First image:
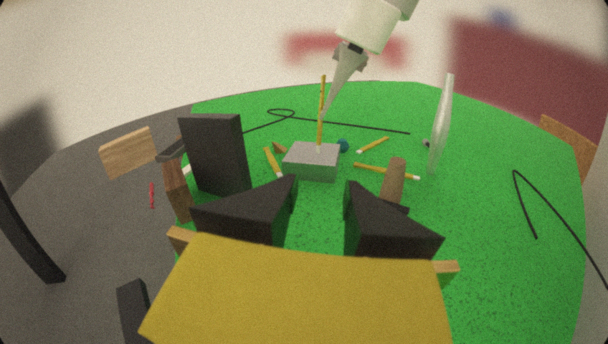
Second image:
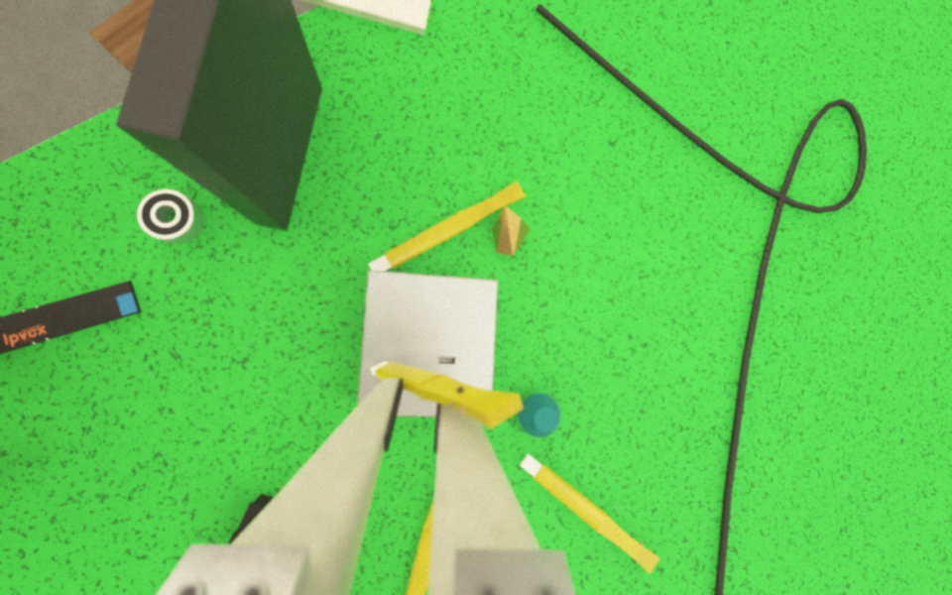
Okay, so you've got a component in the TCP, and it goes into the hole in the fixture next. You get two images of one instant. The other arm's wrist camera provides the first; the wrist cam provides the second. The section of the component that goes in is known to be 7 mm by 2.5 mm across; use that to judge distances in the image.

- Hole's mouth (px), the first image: (319, 149)
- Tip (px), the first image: (317, 153)
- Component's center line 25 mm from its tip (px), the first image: (319, 132)
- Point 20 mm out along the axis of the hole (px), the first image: (319, 135)
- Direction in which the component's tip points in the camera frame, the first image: [-0.07, 0.98, 0.19]
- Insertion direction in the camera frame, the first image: [0.03, 0.85, 0.53]
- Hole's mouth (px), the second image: (447, 360)
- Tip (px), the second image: (378, 367)
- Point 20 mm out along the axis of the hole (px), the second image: (451, 363)
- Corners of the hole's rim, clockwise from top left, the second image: (439, 356), (455, 357), (454, 364), (438, 363)
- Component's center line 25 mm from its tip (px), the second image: (399, 374)
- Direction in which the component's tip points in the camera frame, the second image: [-0.52, 0.04, 0.85]
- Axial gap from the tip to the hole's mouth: 10 mm
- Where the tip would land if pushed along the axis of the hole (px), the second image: (380, 365)
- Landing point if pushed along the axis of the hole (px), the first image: (317, 160)

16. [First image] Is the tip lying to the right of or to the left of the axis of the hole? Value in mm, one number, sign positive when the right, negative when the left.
-2

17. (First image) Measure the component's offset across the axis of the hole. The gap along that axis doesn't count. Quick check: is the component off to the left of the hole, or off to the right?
It's off to the left.

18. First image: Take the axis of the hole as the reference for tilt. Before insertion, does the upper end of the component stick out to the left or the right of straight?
right

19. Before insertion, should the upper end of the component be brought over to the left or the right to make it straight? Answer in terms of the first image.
left

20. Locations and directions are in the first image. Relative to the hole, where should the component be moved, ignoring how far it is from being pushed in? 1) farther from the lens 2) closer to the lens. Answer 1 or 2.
1

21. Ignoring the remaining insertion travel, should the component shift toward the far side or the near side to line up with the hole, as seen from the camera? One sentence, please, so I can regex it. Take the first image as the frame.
It should shift toward the far side.

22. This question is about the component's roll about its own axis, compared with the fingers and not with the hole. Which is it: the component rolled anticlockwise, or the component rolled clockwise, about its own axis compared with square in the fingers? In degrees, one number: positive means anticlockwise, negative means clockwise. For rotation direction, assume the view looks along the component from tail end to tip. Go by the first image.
+25

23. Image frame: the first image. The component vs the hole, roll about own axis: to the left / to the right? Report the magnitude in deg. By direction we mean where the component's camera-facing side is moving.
25° right

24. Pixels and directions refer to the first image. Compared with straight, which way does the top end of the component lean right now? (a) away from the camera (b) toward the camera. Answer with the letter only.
a

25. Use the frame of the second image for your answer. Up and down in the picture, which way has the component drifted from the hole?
Down

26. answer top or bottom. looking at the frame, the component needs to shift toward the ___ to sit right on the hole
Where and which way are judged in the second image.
top
